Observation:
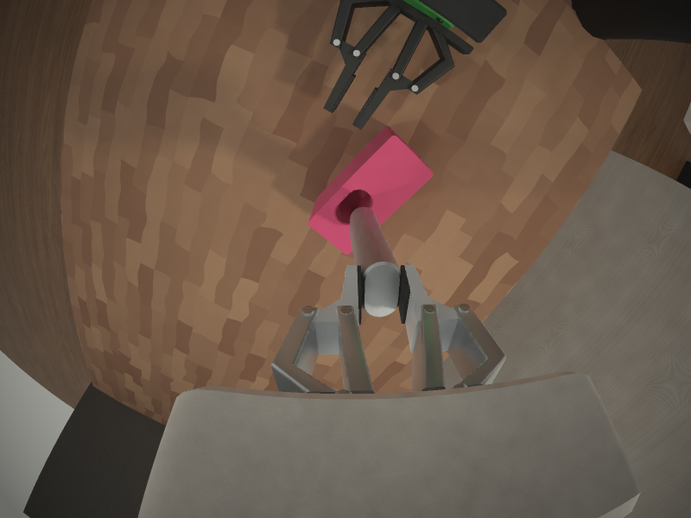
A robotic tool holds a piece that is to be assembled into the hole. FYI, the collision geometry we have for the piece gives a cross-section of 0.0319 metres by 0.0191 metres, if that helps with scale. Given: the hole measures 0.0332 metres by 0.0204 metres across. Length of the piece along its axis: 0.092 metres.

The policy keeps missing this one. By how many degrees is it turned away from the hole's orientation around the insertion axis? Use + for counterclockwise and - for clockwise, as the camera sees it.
42.3°
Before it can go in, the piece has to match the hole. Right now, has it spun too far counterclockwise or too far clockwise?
counterclockwise
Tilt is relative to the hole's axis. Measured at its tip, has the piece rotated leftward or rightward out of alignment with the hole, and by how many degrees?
Leftward, 5.2°
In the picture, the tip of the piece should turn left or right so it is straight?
right
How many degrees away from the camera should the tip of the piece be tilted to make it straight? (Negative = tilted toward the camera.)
-5.8°
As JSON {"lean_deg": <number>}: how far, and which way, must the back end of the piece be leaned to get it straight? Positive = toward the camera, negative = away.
{"lean_deg": -5.8}
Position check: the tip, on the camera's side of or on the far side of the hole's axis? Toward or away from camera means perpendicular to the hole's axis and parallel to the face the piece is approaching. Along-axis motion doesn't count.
far side
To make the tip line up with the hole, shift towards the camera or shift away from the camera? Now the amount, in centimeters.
towards, 0.68 cm
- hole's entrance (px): (353, 207)
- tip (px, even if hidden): (362, 226)
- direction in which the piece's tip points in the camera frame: [-0.06, -0.40, 0.91]
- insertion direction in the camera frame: [0.03, -0.49, 0.87]
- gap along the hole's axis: 2.12 cm
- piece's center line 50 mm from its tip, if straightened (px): (363, 262)
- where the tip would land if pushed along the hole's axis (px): (362, 215)
